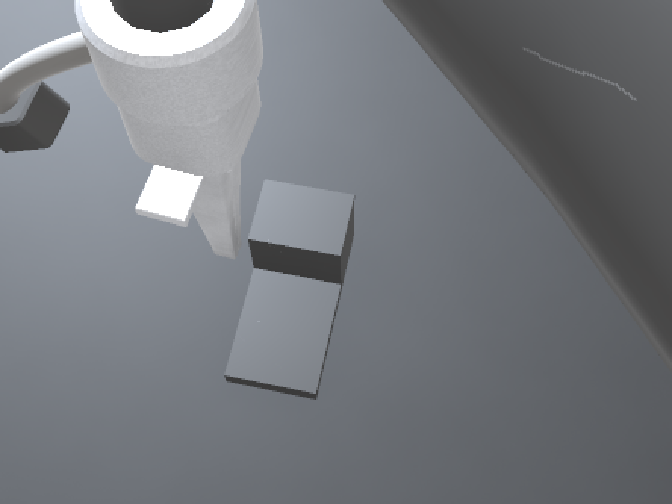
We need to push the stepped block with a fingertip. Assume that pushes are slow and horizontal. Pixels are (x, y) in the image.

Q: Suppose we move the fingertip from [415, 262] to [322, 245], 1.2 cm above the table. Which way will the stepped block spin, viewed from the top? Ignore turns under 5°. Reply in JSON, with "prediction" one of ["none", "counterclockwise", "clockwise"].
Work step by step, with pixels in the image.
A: In the image, it goes mostly left.
The center of mass is at [298, 262]. Projected to the push's height, it's at [298, 267].
The push's line passes above the center of mass.
Pushing left, above the center of mass, turns it counterclockwise.
Answer: {"prediction": "counterclockwise"}
